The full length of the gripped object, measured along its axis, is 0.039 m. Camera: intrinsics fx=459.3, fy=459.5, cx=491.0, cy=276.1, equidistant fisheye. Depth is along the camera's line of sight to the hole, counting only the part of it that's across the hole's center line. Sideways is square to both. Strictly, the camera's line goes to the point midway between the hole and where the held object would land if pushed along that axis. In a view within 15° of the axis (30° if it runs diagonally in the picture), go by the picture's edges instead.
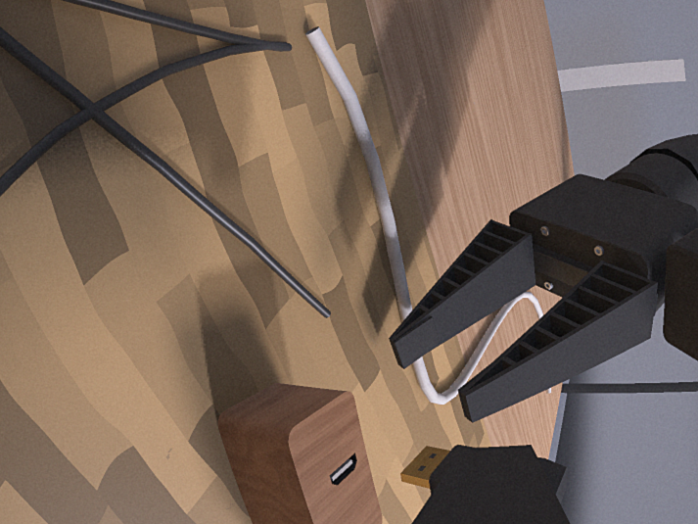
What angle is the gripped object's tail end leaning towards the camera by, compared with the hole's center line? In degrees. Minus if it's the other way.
1
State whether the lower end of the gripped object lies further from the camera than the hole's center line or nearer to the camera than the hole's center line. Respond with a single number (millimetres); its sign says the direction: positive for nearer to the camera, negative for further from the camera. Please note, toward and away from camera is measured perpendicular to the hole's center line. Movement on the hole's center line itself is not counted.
10.9
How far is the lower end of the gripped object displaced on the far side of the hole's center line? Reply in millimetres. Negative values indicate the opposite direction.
-10.9
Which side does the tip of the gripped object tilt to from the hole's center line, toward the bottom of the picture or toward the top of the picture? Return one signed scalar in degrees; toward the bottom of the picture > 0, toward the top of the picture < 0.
-5
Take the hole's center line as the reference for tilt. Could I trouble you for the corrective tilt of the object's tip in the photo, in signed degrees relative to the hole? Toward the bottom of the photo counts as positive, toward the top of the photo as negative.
+5°
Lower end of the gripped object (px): (414,465)
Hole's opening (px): (344,470)
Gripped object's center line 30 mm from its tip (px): (523,487)
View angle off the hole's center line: 55 degrees
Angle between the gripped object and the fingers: 70 degrees
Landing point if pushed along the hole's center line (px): (326,450)
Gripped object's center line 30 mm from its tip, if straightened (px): (524,477)
